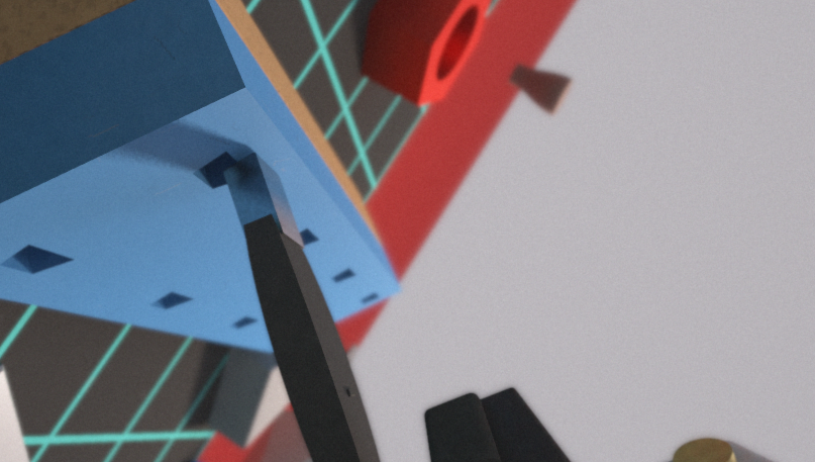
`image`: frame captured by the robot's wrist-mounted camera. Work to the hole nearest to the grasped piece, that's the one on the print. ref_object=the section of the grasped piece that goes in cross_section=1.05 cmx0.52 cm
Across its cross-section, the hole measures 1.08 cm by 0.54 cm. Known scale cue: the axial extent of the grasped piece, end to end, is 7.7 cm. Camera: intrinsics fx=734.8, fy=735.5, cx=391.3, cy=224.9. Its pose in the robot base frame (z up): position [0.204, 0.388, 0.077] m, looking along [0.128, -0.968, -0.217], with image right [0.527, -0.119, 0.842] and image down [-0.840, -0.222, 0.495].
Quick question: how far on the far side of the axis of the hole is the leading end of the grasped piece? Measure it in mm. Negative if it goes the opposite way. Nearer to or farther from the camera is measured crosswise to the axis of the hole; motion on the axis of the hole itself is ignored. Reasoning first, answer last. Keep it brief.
Tip at [249, 170], hole at [221, 172]
Gap along the axis ≈ 0.3 mm
Pushed straight in, it lands at [248, 168]
Its miss has a component of 5.4 px farther from the camera
Scale that way ≈ 2.99 px/mm
Offset = 5.4 / 2.99 = 1.8 mm
Final answer: 1.8

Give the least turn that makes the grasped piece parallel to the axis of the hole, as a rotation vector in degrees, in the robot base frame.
[0, 3, 0]

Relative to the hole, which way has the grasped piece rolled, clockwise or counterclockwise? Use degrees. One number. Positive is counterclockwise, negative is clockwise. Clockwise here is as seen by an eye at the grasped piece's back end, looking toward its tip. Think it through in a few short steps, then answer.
Across its tip, its midline runs from [232, 177] to [266, 163]
Matched to the hole, that would run from [232, 176] to [266, 163]
So it's rolled about 1° counterclockwise
Final answer: 1

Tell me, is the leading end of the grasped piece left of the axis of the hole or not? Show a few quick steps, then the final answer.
Tip at [249, 170], hole at [221, 172]
Gap along the axis ≈ 0.3 mm
Pushed straight in, it lands at [248, 168]
Its miss has a component of 27.1 px right
Scale that way ≈ 7.6 px/mm
Offset = 27.1 / 7.6 = 3.6 mm
Final answer: No

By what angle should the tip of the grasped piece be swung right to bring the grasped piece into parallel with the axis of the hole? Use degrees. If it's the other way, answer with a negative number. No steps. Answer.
-3

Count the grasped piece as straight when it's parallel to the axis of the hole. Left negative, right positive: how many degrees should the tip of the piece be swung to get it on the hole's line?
-3°

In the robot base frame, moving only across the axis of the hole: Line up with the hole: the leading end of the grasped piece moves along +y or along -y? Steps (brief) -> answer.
Move right ≈ -3.6 mm, along [0.82, -0.19, 0.55]
Move farther from the camera ≈ -1.8 mm, along [-0.15, -0.98, -0.10]
y: -3.6 × -0.19 + -1.8 × -0.98 = 2.4 mm
Final answer: +y

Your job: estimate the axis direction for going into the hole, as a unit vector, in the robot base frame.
[0.56, 0.00, -0.83]

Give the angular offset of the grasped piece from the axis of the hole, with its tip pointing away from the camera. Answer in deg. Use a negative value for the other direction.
-1

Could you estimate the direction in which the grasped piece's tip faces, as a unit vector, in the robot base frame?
[0.60, 0.00, -0.80]

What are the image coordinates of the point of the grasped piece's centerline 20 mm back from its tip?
[297, 308]

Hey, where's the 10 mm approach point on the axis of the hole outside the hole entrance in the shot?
[248, 239]

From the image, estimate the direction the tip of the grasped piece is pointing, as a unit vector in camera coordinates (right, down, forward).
[-0.35, -0.90, 0.25]

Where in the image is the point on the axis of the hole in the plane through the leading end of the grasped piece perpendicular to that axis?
[222, 174]

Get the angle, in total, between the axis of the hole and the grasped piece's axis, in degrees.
3
